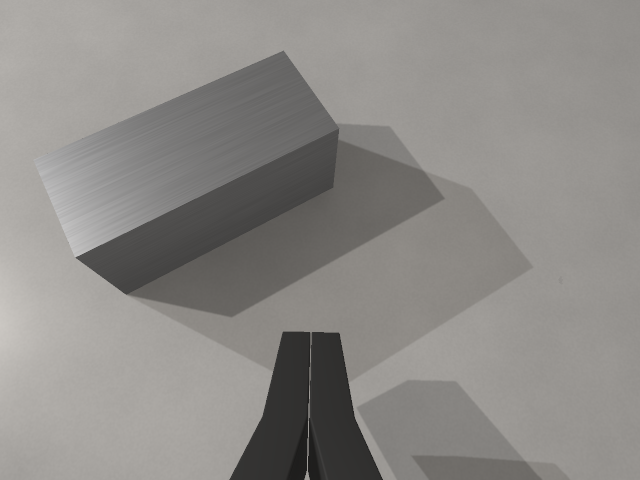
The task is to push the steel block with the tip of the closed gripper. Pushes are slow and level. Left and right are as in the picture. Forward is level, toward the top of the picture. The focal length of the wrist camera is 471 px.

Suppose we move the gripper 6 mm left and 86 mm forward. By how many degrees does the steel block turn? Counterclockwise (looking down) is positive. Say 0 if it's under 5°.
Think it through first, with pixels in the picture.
The push goes from [310, 359] to [291, 58].
In the picture, it goes mostly up.
The center of mass is at [203, 175]. Projected to the push's height, it's at [196, 160].
The push's line passes right of the center of mass.
Pushing up, right of the center of mass, turns it counterclockwise.
Answer: 41

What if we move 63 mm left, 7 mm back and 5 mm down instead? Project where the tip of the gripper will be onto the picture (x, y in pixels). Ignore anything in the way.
[30, 394]

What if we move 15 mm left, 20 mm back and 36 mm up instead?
[205, 474]
